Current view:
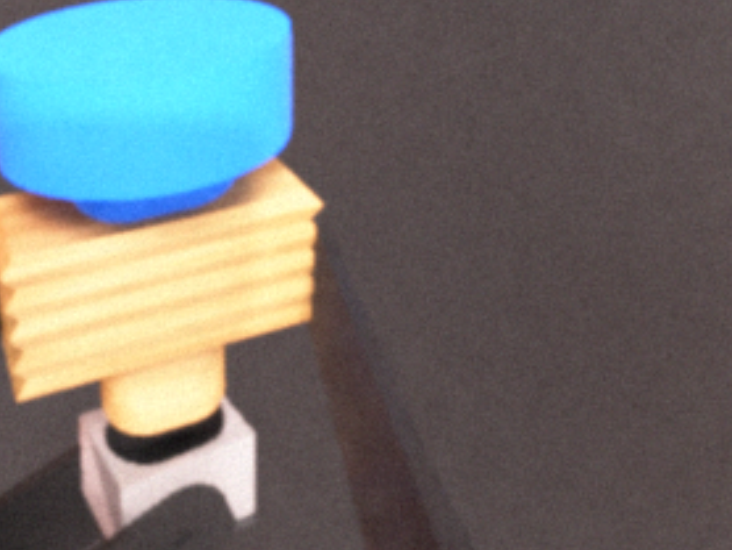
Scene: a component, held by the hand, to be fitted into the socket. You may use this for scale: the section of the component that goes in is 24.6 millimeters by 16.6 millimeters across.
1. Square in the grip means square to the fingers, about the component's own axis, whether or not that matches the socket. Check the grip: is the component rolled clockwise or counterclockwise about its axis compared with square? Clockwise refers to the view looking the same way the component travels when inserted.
counterclockwise
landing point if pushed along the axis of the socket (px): (165, 444)
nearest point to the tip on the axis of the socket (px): (164, 378)
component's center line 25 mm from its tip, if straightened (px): (161, 286)
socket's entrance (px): (165, 424)
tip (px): (164, 397)
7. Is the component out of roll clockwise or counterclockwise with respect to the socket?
clockwise
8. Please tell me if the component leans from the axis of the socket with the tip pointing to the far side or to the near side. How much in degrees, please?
3.2° to the far side
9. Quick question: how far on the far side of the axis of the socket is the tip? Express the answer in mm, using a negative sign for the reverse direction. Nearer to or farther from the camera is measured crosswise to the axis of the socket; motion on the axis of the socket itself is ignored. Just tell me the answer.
-5.5
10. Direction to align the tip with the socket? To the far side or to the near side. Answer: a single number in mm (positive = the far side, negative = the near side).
5.5
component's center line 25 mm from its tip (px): (157, 291)
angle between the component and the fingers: 88.9°
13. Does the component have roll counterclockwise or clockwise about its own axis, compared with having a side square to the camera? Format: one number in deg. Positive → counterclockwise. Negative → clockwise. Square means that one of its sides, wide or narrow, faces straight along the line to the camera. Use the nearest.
15.6
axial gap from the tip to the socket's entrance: 11.0 mm
